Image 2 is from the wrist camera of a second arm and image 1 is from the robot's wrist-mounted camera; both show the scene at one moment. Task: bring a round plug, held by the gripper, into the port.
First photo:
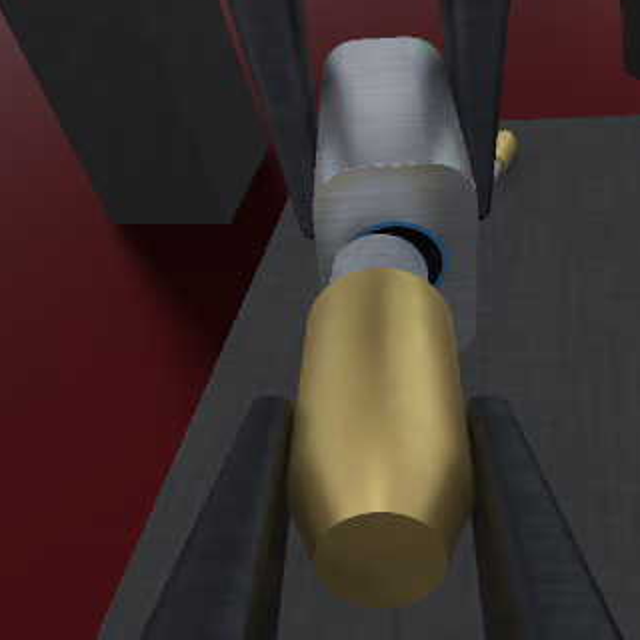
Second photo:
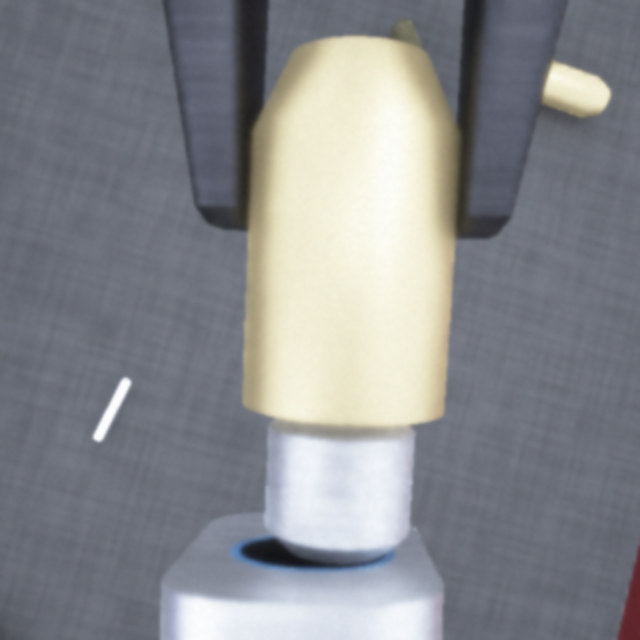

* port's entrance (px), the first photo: [394, 264]
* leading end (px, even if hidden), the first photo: [379, 266]
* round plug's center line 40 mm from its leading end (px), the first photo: [380, 503]
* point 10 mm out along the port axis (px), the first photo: [398, 313]
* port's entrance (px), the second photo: [312, 551]
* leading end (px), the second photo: [335, 545]
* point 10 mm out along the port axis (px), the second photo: [314, 451]
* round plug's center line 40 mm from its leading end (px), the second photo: [356, 128]
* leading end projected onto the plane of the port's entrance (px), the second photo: [335, 553]
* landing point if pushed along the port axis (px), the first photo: [379, 263]
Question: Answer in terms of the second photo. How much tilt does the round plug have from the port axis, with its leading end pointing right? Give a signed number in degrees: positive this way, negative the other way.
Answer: -2
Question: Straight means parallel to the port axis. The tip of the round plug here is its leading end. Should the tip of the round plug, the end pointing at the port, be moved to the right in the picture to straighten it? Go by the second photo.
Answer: Yes
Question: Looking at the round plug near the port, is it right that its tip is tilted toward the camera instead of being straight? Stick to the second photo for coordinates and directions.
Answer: No
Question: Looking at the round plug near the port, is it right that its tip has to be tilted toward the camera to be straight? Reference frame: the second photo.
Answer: Yes
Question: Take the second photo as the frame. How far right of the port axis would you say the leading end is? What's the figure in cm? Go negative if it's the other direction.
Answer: 0.23
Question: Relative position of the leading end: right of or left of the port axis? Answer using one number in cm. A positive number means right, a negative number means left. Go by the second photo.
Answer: 0.23
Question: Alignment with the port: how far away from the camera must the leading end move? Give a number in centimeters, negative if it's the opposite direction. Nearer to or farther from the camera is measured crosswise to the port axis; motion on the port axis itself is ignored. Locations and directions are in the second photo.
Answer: 0.05
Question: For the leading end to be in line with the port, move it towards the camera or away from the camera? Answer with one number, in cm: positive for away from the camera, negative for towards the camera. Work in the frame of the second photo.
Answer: 0.05
